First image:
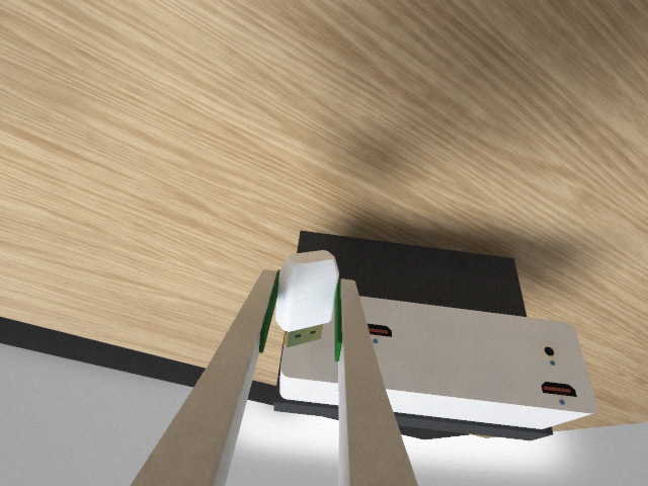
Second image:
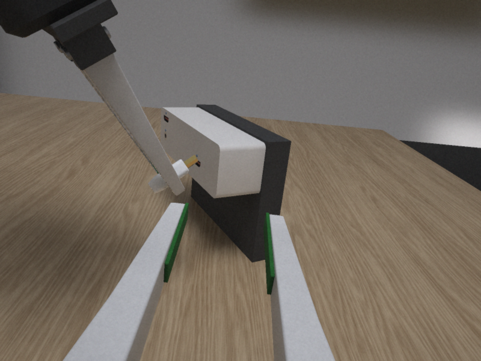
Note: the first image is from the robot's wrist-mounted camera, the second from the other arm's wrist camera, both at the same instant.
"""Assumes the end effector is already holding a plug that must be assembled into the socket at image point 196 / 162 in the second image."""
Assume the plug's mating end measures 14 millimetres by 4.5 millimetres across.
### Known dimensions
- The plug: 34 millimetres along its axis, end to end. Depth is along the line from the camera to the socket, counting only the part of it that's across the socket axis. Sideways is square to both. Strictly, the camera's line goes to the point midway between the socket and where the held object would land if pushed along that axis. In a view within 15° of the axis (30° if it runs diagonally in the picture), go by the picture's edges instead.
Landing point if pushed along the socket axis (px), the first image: (299,352)
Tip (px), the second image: (195,158)
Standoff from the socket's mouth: 14 mm
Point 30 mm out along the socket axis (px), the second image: (157,164)
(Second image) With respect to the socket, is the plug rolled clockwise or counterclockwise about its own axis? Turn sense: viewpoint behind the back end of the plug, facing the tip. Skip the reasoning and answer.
Counterclockwise
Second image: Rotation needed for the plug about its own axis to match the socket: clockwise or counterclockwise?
Clockwise
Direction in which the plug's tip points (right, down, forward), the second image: [0.79, -0.57, 0.22]
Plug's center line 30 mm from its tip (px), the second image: (157,184)
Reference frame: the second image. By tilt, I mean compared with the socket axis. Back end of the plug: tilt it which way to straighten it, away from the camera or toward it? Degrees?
Toward the camera, 12°
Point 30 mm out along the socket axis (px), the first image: (392,297)
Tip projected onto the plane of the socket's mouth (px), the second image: (214,157)
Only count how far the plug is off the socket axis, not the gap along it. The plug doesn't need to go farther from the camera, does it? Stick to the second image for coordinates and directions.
Yes, it does.
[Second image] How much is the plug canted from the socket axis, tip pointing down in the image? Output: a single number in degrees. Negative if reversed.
-30
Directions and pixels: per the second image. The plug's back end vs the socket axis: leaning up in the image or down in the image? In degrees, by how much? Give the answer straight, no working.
Down, 30°
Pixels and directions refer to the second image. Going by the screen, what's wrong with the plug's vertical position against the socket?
It's high
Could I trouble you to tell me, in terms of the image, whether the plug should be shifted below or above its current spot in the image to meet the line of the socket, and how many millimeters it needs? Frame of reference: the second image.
Below, 2 mm
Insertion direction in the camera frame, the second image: [0.88, -0.09, 0.48]
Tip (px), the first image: (301,340)
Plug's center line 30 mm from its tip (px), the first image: (310,268)
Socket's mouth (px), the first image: (375,329)
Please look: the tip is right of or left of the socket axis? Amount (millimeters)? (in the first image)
Left, 26 mm
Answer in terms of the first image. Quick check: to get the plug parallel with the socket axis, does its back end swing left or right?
Right
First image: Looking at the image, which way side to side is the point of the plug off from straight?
Right
